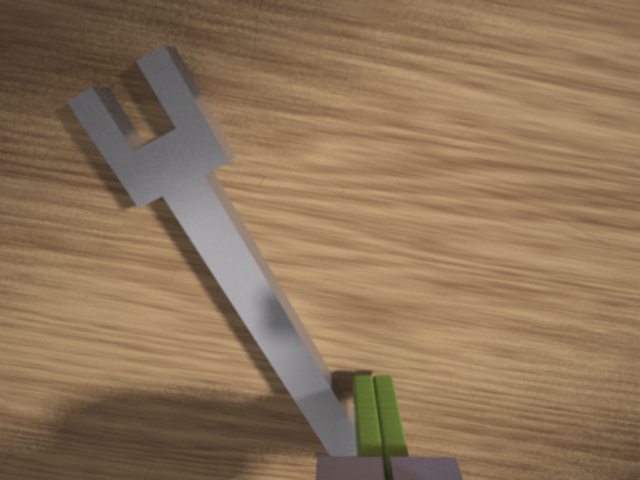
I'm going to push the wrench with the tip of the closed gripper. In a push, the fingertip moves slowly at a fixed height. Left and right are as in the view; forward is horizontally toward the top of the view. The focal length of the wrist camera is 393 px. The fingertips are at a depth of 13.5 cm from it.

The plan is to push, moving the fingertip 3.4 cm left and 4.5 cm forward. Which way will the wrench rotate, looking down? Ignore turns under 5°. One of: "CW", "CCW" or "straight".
straight

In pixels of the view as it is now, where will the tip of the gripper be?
[265, 263]
